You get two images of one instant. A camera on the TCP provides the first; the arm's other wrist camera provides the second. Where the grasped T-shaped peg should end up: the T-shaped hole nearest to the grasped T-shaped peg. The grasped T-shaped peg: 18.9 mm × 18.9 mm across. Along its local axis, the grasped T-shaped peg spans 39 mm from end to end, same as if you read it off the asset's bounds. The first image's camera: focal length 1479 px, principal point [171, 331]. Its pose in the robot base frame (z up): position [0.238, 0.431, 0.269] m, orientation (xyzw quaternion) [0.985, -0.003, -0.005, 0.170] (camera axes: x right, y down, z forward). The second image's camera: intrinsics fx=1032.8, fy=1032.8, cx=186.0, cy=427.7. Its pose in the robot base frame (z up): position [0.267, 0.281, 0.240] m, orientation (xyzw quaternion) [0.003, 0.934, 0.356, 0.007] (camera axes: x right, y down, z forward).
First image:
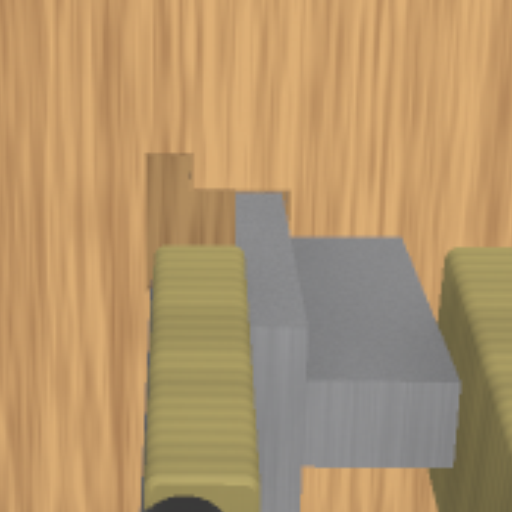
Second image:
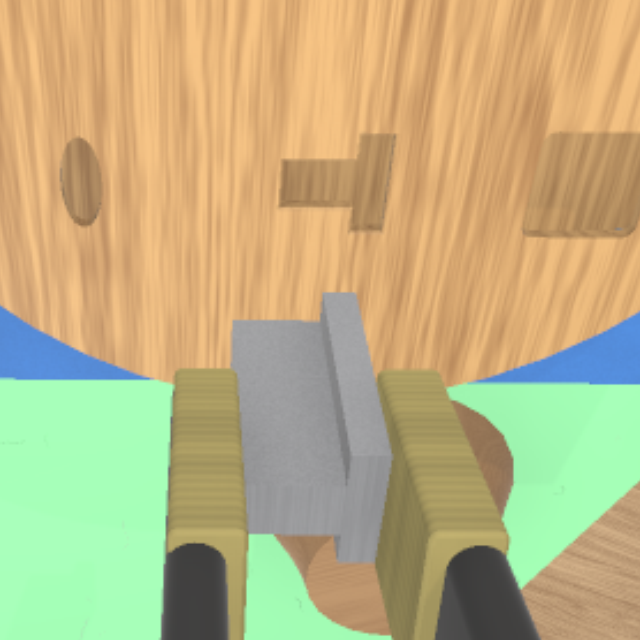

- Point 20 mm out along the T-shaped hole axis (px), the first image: [219, 266]
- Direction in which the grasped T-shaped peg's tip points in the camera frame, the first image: [0.01, -0.39, 0.92]
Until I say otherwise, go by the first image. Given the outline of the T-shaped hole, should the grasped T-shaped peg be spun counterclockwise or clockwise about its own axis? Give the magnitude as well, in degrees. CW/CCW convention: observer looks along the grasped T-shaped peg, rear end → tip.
0°
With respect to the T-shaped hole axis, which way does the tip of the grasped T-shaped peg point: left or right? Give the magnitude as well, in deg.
0°
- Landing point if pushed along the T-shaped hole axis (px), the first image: [292, 185]
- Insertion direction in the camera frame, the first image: [0.01, -0.34, 0.94]
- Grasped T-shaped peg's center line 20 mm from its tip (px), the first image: [332, 341]
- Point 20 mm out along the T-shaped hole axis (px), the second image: [346, 242]
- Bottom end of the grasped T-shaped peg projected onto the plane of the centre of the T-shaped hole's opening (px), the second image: [276, 212]
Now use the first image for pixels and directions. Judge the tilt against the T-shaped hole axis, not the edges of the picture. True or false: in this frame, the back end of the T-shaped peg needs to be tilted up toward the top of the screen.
True
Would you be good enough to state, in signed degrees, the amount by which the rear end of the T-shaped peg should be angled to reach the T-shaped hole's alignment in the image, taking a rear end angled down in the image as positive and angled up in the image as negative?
-3°
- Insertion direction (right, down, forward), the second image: [0.01, -0.67, 0.75]
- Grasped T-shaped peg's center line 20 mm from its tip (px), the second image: [299, 420]
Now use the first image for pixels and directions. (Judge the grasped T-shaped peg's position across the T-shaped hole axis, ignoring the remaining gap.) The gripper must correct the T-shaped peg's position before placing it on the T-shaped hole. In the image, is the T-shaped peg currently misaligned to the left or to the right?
To the right
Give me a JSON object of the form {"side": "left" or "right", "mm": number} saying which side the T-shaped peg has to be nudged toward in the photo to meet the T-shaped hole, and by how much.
{"side": "left", "mm": 10.6}
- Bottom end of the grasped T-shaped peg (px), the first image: [316, 272]
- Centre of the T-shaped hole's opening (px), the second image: [335, 185]
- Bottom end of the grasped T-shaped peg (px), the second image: [290, 343]
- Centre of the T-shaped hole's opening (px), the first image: [216, 225]
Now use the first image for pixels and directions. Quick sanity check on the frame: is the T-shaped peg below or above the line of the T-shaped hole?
Above
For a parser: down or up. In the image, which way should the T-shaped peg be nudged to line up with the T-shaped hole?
down
